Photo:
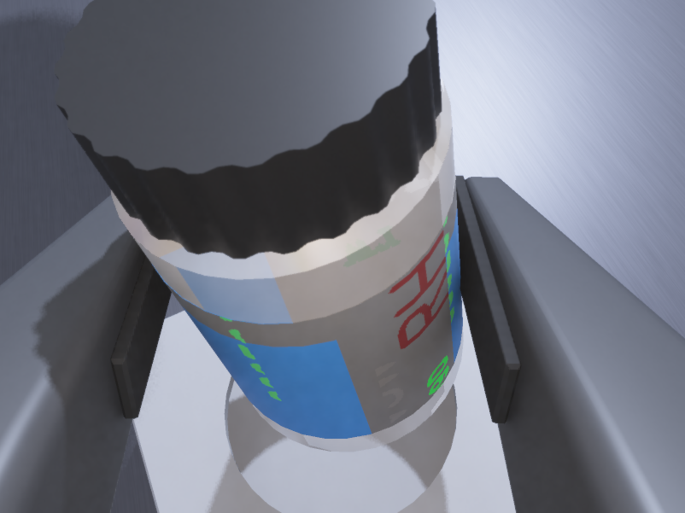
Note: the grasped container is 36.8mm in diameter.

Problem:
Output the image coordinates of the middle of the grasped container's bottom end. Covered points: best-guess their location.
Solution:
(349, 340)

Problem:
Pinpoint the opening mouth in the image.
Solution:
(339, 400)

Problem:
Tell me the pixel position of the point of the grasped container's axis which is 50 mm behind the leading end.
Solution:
(278, 136)

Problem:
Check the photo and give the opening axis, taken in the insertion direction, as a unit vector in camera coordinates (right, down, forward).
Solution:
[0.10, 0.63, 0.77]

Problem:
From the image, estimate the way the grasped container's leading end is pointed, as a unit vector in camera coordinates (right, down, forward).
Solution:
[0.19, 0.62, 0.76]

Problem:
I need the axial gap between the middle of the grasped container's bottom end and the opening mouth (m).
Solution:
0.016 m

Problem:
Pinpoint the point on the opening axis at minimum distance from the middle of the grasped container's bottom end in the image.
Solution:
(331, 362)

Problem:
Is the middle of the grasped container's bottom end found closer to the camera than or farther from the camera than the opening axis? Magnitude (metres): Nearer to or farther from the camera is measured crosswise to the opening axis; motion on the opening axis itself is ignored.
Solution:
Farther, 0.003 m

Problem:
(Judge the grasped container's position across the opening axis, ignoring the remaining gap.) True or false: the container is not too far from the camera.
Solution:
False

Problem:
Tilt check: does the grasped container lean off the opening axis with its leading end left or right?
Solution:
Right

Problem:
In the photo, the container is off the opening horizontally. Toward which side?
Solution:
The right side

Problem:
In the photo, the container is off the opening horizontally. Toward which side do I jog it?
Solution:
The left side
